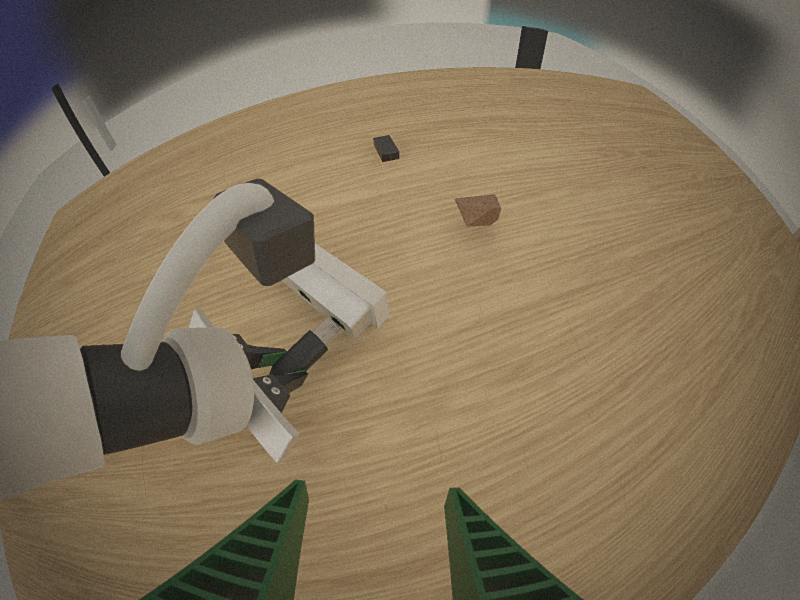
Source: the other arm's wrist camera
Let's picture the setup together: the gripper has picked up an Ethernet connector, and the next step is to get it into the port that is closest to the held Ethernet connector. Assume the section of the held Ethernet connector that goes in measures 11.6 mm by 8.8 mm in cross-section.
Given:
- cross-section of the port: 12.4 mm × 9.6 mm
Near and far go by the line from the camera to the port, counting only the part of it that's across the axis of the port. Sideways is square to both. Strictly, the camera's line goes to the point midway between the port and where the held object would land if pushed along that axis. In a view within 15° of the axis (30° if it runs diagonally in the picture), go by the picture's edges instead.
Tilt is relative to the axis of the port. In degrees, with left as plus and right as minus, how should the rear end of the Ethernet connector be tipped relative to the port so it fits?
-2°

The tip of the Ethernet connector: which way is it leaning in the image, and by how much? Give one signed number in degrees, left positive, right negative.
-2°

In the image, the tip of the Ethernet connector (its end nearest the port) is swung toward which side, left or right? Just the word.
right
